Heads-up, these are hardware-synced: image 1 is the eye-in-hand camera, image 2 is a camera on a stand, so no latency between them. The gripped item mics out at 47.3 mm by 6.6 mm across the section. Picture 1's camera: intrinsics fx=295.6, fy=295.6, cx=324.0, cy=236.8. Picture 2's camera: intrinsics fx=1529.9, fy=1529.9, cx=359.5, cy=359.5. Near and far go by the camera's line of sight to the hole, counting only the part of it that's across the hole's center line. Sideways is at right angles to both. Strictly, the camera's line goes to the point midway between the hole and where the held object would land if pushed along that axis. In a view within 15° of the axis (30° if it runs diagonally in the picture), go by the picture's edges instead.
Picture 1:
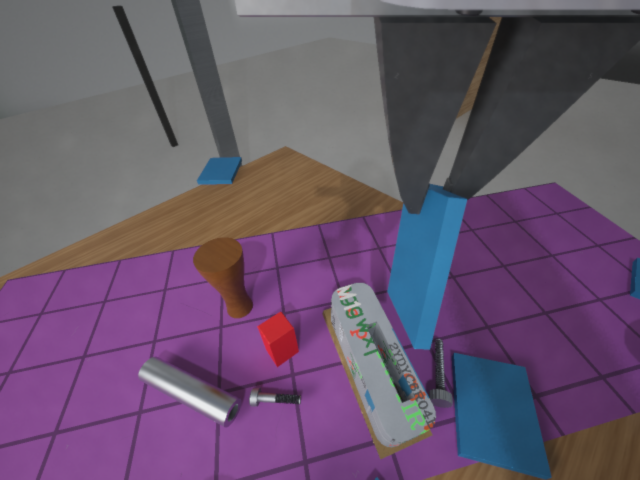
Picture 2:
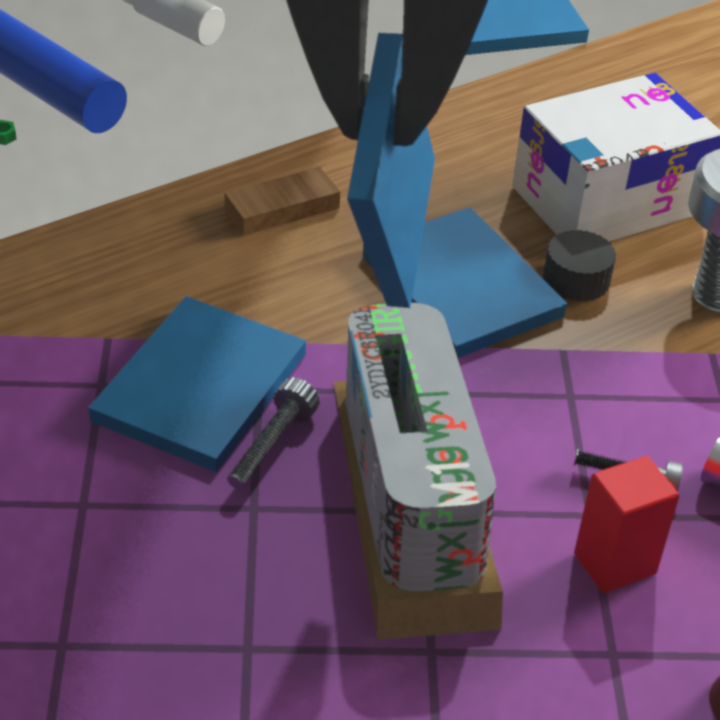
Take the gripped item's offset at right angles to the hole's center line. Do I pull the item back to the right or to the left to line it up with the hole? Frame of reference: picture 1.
right
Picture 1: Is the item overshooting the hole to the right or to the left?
left
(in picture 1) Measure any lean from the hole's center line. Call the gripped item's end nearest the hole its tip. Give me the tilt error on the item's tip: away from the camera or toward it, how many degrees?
Toward the camera, 30°
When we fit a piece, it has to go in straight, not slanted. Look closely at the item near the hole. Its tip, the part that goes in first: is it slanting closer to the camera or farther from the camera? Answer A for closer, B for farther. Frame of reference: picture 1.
A
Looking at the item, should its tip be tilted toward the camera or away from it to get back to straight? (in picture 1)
away
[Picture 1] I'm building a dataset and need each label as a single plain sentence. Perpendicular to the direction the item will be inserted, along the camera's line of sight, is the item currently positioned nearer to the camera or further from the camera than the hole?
It is positioned further from the camera.
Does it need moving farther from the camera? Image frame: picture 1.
No.
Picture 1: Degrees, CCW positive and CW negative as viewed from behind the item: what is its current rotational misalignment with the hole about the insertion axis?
-20°
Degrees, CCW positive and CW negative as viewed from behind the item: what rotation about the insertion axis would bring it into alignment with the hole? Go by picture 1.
20°
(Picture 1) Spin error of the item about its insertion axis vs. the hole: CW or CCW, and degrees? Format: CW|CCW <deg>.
CW 20
